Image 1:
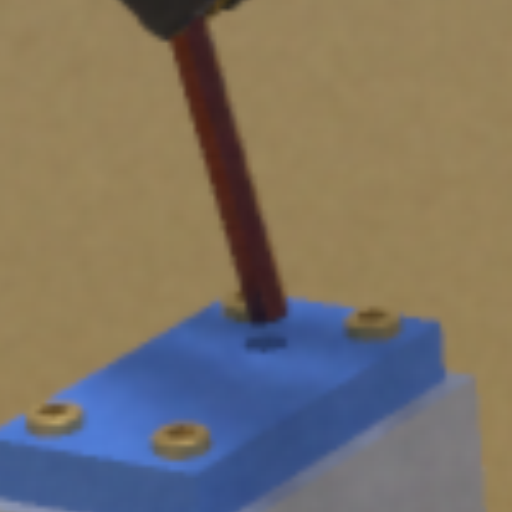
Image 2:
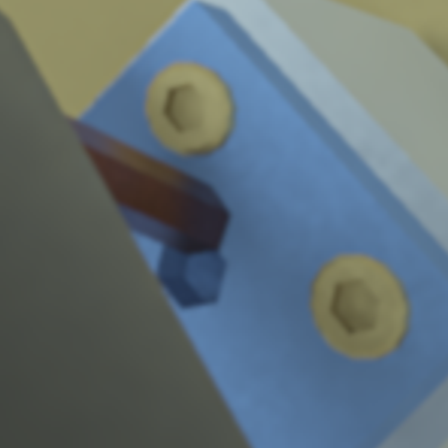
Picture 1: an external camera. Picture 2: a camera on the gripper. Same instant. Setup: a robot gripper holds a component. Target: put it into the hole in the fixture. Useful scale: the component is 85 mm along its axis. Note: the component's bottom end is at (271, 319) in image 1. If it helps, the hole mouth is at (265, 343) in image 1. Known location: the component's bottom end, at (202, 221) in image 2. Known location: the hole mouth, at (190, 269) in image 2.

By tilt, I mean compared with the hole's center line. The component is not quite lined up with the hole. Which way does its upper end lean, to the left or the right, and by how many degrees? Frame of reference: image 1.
To the left, 11°
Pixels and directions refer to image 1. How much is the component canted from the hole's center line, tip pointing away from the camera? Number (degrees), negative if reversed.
-9
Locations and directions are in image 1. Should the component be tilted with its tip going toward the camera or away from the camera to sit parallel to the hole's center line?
away
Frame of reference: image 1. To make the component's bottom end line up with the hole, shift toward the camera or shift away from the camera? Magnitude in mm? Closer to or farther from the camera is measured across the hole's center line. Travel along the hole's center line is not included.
toward, 3.4 mm
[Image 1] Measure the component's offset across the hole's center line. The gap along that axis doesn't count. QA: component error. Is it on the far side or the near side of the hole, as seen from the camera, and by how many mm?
Far side, 3.4 mm
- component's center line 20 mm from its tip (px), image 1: (223, 150)
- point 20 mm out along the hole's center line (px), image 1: (252, 174)
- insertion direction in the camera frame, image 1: [0.05, 0.94, 0.33]
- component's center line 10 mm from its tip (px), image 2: (128, 187)
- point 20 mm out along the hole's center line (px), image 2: (78, 269)
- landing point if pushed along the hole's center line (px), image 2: (209, 221)
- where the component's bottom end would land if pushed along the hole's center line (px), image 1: (272, 332)
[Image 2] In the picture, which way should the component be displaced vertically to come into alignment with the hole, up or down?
Down
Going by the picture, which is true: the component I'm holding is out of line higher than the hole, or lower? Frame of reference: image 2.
higher
